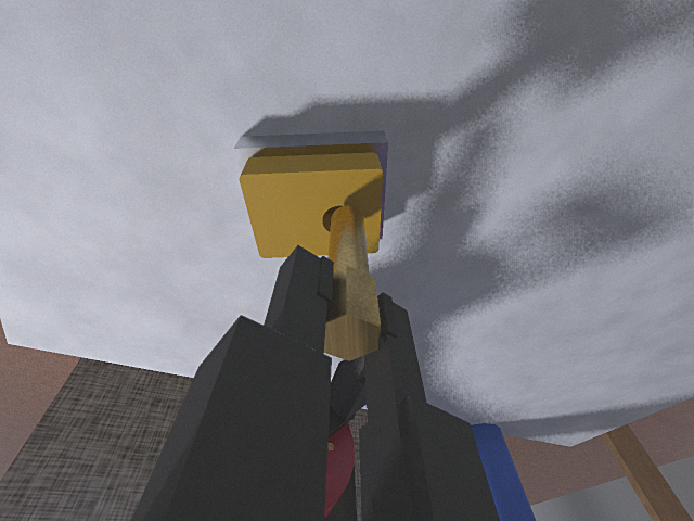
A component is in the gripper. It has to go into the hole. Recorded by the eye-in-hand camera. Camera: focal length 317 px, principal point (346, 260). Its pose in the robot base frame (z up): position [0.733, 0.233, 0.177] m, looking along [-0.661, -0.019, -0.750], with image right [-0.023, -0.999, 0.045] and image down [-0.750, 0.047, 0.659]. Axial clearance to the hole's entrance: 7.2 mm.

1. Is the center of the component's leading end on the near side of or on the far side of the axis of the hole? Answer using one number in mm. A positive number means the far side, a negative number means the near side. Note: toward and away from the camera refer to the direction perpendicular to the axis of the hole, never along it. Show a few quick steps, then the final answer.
Tip at (347, 221), hole at (339, 220)
Gap along the axis ≈ 7.2 mm
Pushed straight in, it lands at (347, 213)
Its miss has a component of 7.1 px to the near side
Scale that way ≈ 1.6 px/mm
Offset = 7.1 / 1.6 = 4.4 mm
=> -4.4

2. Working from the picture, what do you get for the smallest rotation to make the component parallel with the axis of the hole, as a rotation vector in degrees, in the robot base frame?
[2, -5, 0]

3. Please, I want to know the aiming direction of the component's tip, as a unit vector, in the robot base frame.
[-0.09, -0.04, -0.99]

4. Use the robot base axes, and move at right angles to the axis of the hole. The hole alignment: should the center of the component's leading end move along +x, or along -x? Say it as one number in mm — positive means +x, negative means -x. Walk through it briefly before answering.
Move right ≈ -4.1 mm, along [0.02, -1.00, 0.00]
Move to the far side ≈ 4.4 mm, along [-1.00, -0.02, 0.00]
x: -4.1 × 0.02 + 4.4 × -1.0 = -4.5 mm
=> -4.5

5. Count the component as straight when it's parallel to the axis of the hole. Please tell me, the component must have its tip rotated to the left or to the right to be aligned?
To the left.

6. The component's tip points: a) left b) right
b

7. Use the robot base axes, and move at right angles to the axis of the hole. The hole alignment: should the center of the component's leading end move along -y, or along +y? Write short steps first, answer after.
Move right ≈ -4.1 mm, along [0.02, -1.00, 0.00]
Move to the far side ≈ 4.4 mm, along [-1.00, -0.02, 0.00]
y: -4.1 × -1.0 + 4.4 × -0.02 = 4.0 mm
=> +y

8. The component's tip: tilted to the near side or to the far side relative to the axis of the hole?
Far side

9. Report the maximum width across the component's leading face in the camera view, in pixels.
33

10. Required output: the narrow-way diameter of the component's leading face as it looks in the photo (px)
29

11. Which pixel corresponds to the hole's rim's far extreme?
(340, 234)

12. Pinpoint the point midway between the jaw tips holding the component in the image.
(347, 289)

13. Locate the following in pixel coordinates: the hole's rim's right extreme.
(356, 219)

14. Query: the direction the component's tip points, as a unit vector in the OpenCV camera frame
[0.00, -0.59, 0.81]

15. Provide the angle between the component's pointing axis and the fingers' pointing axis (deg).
0

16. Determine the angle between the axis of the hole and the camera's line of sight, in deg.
34
